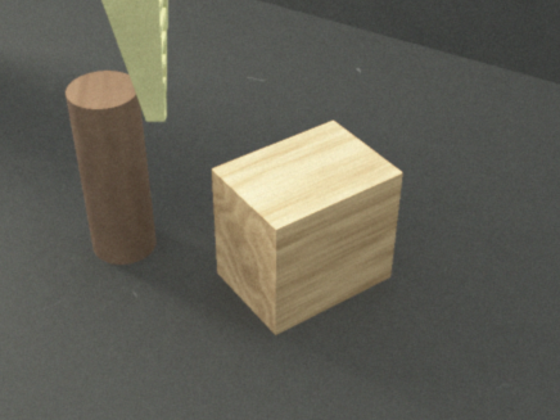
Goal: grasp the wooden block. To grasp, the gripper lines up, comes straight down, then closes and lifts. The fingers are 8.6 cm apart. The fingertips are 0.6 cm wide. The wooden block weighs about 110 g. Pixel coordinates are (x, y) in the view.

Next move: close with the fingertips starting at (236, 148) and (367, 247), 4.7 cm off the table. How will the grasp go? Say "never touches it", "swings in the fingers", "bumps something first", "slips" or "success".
success
